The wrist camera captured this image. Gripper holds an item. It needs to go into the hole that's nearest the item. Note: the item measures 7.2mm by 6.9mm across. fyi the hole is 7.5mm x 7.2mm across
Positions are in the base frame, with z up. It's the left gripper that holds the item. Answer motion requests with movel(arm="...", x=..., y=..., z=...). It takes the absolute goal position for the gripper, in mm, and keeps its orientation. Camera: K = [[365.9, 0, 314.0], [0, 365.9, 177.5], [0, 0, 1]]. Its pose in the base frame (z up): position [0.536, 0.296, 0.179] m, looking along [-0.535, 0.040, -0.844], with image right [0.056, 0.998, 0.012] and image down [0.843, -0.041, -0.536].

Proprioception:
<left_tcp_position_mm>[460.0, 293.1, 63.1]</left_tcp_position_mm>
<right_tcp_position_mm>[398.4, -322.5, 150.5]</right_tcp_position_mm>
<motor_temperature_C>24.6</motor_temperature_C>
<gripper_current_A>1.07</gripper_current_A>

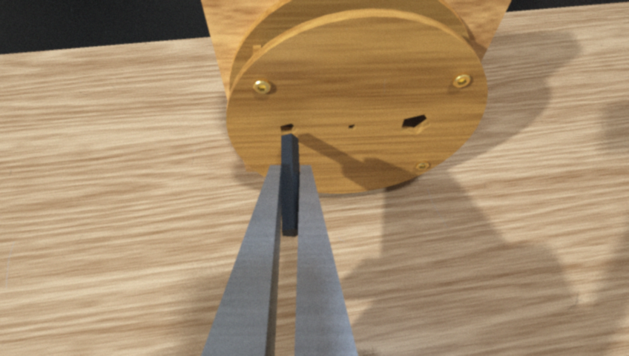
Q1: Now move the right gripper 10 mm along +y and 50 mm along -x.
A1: movel(arm="right", x=348.4, y=-312.5, z=150.5)

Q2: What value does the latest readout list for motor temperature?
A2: 24.6 C

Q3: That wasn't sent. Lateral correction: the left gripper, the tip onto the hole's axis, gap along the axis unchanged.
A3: movel(arm="left", x=460.0, y=293.0, z=63.2)
